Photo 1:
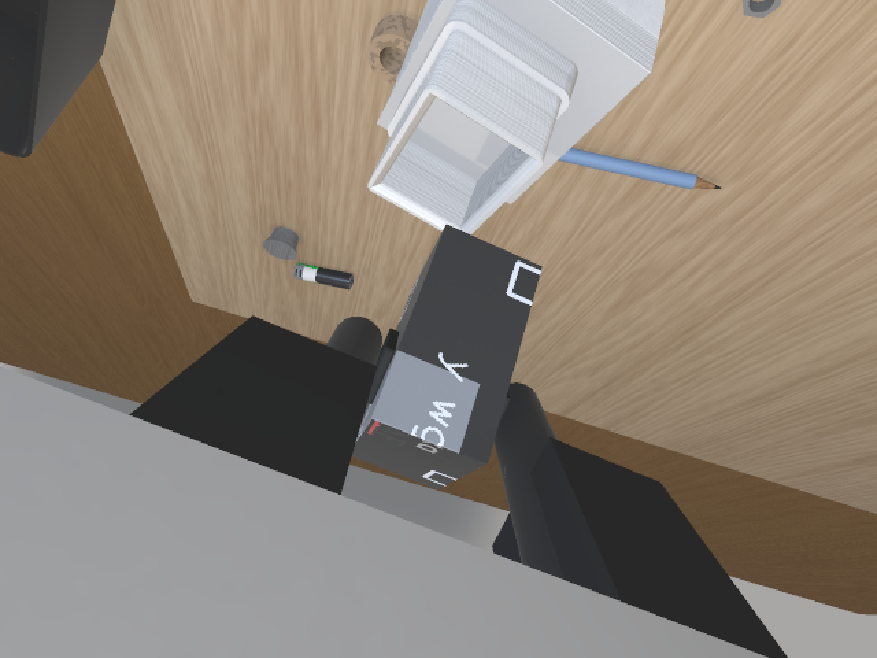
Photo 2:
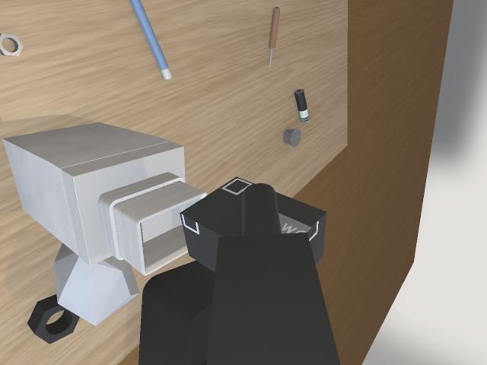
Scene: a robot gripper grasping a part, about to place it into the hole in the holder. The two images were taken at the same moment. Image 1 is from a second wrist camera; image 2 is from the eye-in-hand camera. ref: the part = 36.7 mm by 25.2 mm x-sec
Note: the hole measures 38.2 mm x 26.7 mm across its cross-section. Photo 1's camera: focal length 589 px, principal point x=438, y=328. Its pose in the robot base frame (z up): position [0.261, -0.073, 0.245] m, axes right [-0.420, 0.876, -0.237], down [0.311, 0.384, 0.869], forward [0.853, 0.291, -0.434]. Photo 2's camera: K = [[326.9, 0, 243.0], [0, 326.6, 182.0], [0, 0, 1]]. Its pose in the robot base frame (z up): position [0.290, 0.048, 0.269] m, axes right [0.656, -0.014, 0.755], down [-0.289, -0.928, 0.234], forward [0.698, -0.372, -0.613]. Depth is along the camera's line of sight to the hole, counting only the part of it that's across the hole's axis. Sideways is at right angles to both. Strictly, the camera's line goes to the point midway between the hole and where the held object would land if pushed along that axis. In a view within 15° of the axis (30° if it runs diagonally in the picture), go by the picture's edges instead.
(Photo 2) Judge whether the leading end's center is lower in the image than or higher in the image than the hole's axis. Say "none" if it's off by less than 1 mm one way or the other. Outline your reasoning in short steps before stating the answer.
Leading end at x=213, y=214, hole at x=177, y=232
Gap along the axis ≈ 21.6 mm
Pushed straight in, it lands at x=184, y=200
Its miss has a component of 31.6 px toward the top of the picture
Scale that way ≈ 1.92 px/mm
Offset = 31.6 / 1.92 = 16.5 mm
=> higher

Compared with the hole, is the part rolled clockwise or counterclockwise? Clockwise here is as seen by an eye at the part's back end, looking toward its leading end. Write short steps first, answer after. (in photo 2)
Across its leading end, its midline runs from x=184, y=235 to x=238, y=197
Matched to the hole, that would run from x=183, y=229 to x=238, y=202
So it's rolled about 10° counterclockwise
=> counterclockwise
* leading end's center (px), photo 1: x=470, y=280
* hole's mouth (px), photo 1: x=447, y=176
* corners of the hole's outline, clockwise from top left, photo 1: x=433, y=102, x=528, y=162, x=458, y=232, x=379, y=187
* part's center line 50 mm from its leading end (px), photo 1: x=409, y=457
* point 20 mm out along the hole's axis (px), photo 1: x=424, y=233
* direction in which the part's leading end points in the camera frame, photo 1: [0.30, -0.84, 0.45]
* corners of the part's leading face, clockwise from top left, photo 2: x=179, y=212, x=236, y=176, x=239, y=216, x=188, y=255
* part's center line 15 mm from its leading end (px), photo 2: x=235, y=226
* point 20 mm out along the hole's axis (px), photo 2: x=202, y=247
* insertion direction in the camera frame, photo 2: [-0.75, -0.30, 0.58]
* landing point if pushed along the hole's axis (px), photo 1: x=491, y=218

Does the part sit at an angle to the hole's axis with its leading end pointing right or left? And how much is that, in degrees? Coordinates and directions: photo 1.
0°

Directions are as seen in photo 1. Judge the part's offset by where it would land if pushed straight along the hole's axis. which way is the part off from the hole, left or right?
right

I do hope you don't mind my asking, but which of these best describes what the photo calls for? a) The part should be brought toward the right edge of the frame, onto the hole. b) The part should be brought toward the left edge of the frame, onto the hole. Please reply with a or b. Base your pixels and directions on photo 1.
b
